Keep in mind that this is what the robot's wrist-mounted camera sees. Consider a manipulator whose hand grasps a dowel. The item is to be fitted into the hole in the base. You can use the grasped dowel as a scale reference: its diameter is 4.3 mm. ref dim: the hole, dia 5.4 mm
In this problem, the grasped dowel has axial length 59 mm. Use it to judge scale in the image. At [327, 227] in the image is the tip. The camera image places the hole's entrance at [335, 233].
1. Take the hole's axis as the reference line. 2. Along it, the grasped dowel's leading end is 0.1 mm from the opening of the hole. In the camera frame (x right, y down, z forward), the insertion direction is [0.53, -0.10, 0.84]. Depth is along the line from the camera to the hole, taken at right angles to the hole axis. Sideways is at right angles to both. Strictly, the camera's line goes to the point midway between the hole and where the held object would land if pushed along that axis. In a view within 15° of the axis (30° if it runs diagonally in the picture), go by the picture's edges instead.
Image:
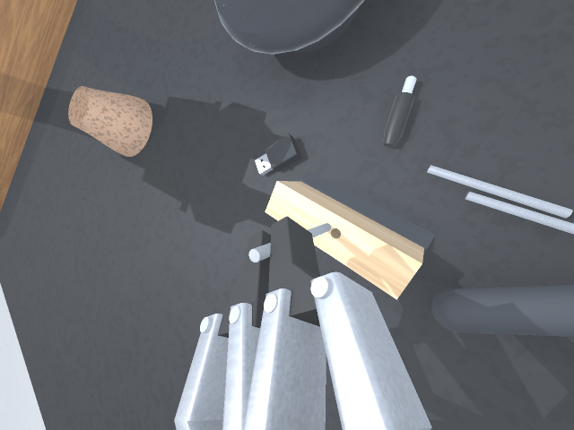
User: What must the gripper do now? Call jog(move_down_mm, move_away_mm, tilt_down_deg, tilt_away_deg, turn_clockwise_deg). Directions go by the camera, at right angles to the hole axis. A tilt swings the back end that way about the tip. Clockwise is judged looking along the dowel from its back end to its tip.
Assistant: jog(4.7, -2.7, 0, 0, 0)
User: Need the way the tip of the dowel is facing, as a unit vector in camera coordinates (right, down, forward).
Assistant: [0.53, -0.10, 0.84]
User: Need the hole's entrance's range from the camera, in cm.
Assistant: 12.1 cm
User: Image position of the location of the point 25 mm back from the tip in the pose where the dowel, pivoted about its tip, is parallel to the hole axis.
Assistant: [304, 235]
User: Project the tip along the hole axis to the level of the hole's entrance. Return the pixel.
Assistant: [327, 227]
